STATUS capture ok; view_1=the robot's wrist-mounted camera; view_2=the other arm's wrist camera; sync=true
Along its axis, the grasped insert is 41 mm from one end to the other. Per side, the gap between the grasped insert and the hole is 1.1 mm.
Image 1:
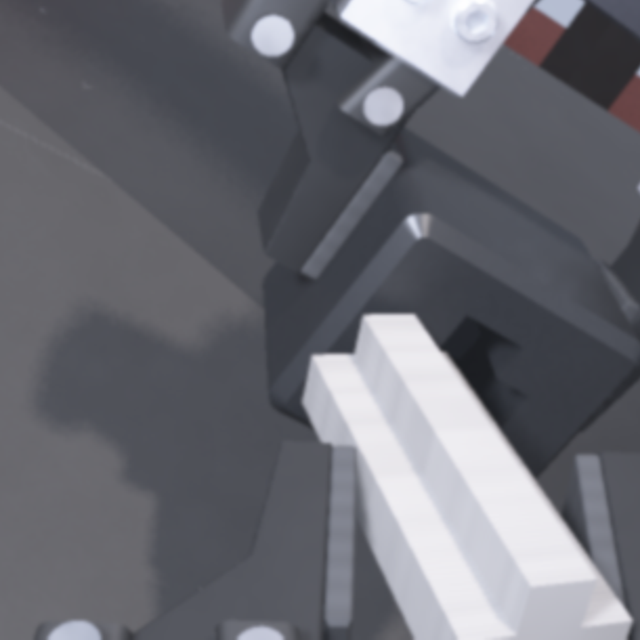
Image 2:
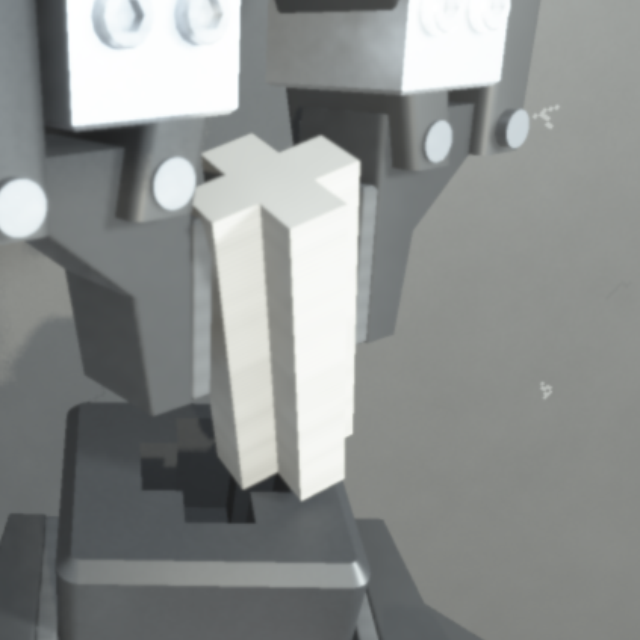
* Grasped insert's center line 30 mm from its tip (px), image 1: (484, 564)
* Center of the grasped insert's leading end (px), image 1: (375, 377)

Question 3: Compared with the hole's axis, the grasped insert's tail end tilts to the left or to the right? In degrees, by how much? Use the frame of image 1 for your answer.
Right, 12.5°
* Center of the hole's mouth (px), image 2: (213, 466)
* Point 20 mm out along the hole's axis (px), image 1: (480, 506)
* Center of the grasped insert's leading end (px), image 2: (284, 444)

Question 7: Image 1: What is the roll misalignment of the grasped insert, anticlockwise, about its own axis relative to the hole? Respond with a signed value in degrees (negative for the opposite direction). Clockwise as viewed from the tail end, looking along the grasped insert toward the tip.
24.5

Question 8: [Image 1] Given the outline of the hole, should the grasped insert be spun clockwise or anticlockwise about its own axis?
Clockwise
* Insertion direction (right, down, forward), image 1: [-0.11, -0.41, 0.91]

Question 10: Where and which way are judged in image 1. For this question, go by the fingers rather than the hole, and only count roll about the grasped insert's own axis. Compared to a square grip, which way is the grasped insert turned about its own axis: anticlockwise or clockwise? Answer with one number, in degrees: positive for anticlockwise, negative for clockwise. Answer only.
-9.1

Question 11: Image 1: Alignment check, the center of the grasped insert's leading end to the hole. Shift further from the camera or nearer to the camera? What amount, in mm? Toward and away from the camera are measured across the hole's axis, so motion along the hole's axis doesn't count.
Further, 5.5 mm
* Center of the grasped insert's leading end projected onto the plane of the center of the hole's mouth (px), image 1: (372, 366)
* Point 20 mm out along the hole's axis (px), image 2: (227, 341)
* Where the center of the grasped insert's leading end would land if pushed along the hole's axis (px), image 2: (282, 456)
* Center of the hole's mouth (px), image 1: (446, 388)

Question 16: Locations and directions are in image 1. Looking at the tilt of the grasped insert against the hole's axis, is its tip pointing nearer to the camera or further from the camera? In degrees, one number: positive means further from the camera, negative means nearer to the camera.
-2.9

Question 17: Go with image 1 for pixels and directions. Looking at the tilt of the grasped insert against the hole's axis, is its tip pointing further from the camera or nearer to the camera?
Nearer
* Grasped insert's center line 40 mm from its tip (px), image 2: (270, 187)

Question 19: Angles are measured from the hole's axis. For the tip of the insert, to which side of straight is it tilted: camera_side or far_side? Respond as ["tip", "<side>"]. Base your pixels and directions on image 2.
["tip", "far_side"]

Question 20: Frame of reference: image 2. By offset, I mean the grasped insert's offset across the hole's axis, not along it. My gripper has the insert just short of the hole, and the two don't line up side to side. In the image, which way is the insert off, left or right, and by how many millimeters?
Right, 8.5 mm

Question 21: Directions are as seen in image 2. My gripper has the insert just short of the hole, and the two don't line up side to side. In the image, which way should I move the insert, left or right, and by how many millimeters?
Left, 8.5 mm
